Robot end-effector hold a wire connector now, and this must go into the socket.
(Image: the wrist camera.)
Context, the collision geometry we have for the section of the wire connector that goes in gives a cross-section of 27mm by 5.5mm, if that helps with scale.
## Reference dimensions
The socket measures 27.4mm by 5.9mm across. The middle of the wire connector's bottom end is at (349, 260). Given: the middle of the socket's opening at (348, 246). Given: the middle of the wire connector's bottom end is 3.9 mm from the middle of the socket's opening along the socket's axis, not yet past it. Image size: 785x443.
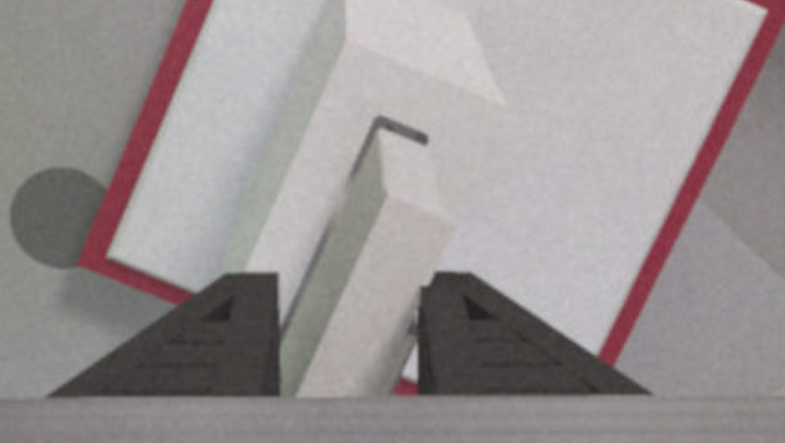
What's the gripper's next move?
It's lined up and straight, so slide it straight in.

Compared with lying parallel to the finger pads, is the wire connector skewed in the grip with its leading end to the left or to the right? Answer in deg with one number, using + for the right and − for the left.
-0.2

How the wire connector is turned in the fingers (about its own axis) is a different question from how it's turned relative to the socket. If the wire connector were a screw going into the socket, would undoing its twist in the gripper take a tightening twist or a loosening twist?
It would take a loosening twist of 23.7 degrees.

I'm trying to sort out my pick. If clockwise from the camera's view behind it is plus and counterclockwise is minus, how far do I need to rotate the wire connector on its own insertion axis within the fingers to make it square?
-23.7°

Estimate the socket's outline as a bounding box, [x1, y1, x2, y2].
[268, 112, 431, 375]

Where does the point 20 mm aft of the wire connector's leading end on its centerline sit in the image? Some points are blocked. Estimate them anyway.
(350, 350)

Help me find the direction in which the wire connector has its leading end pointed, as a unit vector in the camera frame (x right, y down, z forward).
[0.01, -0.18, 0.98]

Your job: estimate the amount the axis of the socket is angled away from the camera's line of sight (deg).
20.7°

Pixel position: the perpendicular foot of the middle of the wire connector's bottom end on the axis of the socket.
(348, 261)

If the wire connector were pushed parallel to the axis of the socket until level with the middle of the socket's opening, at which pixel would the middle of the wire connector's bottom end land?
(348, 246)

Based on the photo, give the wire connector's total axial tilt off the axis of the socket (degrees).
0.1°
